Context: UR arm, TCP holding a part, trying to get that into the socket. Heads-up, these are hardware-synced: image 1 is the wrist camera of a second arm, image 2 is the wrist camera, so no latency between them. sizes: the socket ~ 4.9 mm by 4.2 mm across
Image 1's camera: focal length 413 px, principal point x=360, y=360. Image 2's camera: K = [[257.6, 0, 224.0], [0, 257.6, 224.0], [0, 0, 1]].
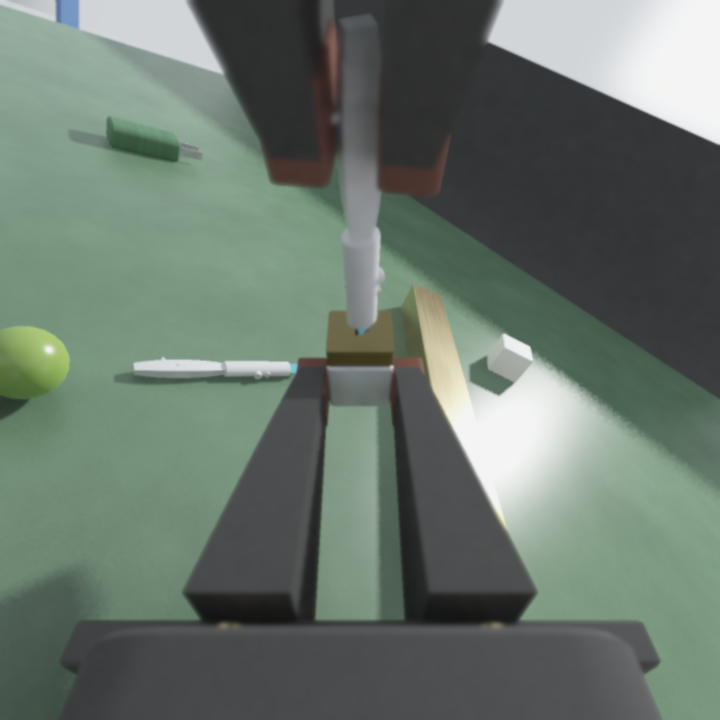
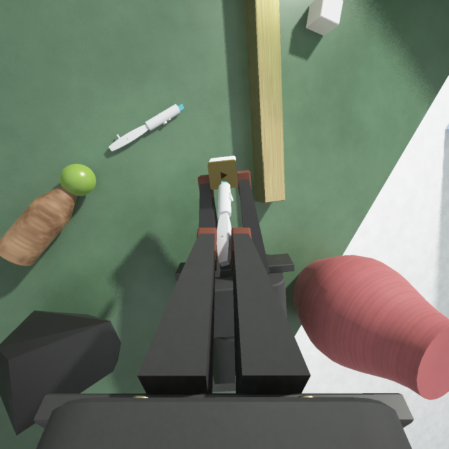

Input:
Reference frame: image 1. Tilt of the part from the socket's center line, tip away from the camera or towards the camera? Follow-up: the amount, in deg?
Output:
17.5° away
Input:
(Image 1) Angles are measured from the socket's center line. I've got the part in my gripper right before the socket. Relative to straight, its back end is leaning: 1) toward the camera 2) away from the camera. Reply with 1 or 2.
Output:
1
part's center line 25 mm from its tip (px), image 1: x=361, y=265
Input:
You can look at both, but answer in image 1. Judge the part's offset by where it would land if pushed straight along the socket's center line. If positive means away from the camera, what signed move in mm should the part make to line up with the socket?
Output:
+4.2 mm
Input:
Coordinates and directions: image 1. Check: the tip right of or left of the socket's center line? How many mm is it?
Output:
0.5 mm right
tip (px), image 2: x=224, y=183
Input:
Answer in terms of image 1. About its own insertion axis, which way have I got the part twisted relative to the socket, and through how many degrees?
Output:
Counterclockwise, through 17.7 degrees.
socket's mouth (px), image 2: x=222, y=175
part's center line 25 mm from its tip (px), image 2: x=224, y=206
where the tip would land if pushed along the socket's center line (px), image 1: x=361, y=340
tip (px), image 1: x=361, y=328
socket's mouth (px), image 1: x=359, y=330
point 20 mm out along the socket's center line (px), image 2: x=221, y=182
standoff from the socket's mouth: 4.2 mm
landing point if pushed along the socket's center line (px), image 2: x=224, y=181
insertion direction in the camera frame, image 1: [0.00, 0.70, 0.71]
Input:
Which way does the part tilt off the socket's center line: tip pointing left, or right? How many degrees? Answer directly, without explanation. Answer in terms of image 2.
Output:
1.3° left
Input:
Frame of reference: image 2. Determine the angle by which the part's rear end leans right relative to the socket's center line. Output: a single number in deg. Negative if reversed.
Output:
1.3
